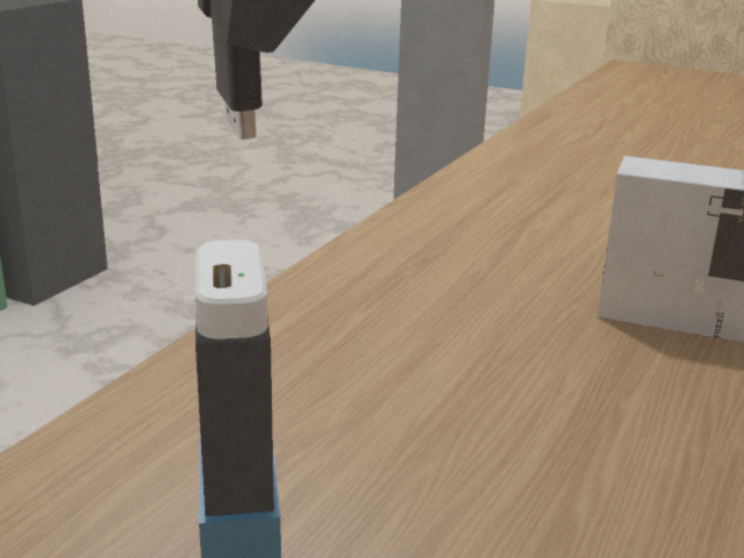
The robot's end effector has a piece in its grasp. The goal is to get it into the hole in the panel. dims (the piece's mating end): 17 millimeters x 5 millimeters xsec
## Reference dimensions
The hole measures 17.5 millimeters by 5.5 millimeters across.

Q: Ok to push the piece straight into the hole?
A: Not yet. Tilt the piece's upper end 7 degrees farther from the camera, pivoting on its leading end. Turn it 13 degrees clockwise, as seen from its upper end. Move the piece 7 mm left and 4 mm closer to the camera. Then push it straight in.
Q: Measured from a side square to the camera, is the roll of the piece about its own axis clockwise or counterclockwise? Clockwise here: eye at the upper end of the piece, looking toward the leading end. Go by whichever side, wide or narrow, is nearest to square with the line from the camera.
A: counterclockwise
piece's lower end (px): (240, 128)
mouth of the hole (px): (222, 275)
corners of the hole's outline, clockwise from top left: (212, 264), (231, 263), (232, 288), (212, 288)
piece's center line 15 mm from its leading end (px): (237, 77)
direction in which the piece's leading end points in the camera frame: [-0.02, 0.85, 0.53]
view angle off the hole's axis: 66 degrees
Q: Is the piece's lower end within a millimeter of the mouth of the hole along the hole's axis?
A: no
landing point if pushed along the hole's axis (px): (245, 269)
